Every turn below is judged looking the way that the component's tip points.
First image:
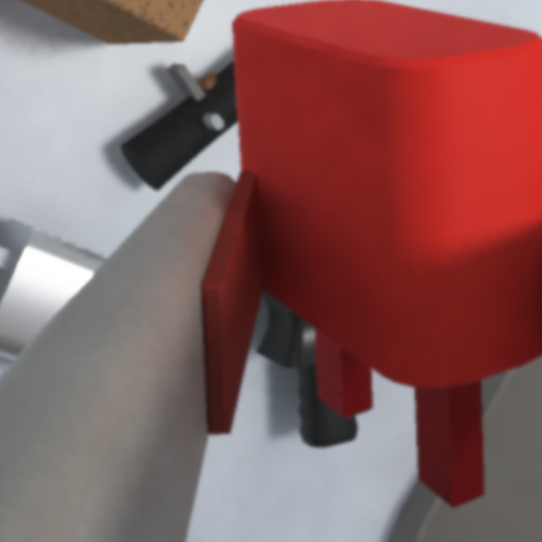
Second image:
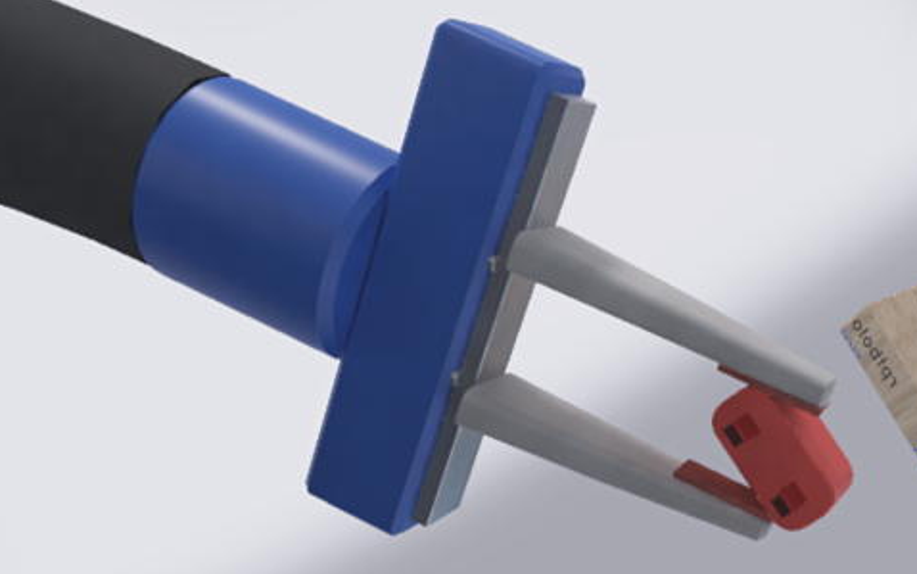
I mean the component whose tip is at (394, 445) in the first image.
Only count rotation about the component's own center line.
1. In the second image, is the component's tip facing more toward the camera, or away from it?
Toward
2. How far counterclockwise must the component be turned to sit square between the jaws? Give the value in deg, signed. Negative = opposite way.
-31
